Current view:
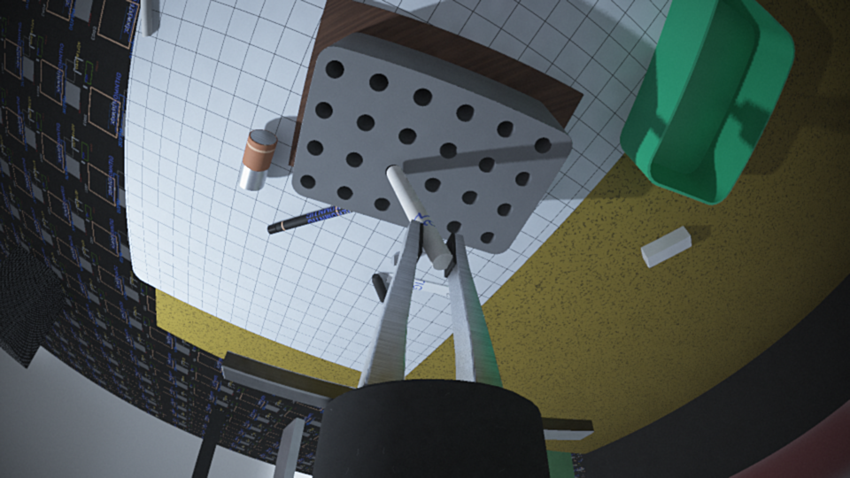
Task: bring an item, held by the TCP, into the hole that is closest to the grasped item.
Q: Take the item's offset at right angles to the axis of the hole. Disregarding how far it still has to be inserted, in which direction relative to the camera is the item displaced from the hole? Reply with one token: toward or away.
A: toward
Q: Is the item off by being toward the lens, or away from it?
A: Toward the lens, 2.2 mm.
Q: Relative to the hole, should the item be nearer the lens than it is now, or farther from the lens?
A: Farther
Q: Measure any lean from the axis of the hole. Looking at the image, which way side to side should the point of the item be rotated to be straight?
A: Right
